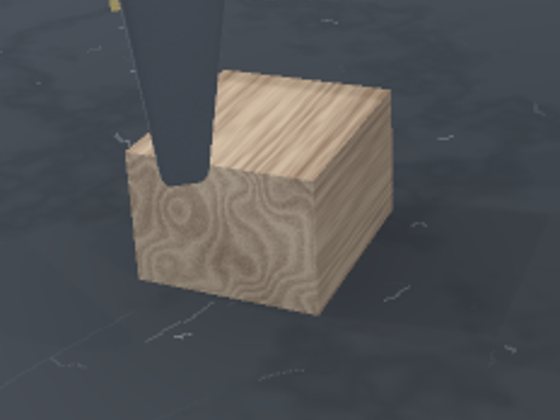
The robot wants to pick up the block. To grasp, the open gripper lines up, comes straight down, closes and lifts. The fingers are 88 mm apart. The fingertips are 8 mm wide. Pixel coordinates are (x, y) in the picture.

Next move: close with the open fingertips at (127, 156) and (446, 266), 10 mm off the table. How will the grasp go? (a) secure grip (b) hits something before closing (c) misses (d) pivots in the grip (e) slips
a
